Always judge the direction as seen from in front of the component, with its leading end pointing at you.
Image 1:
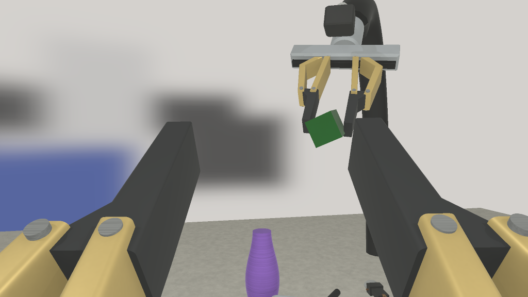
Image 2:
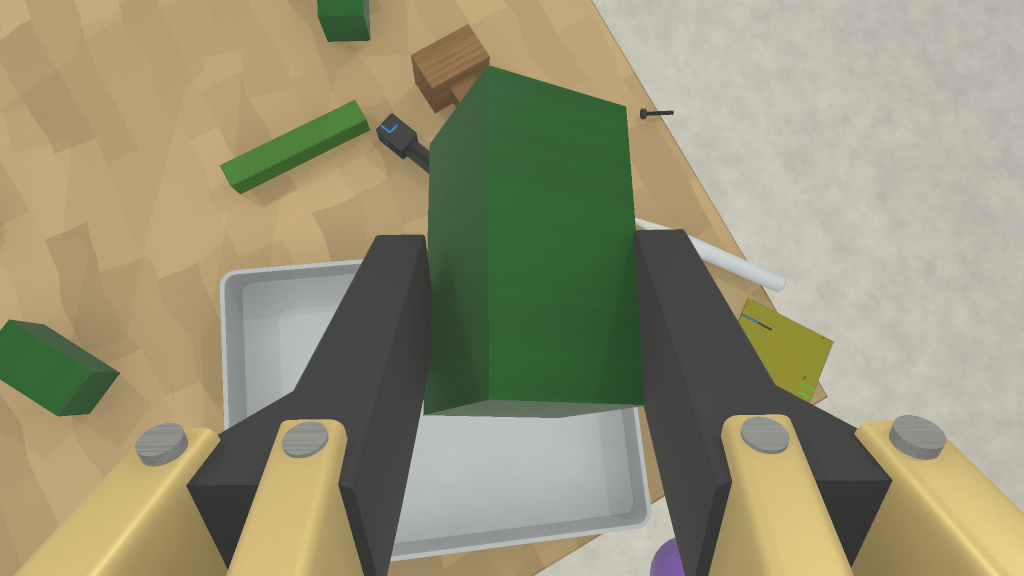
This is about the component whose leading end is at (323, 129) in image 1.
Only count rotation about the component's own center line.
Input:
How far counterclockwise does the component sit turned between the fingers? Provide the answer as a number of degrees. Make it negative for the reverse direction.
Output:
28.7
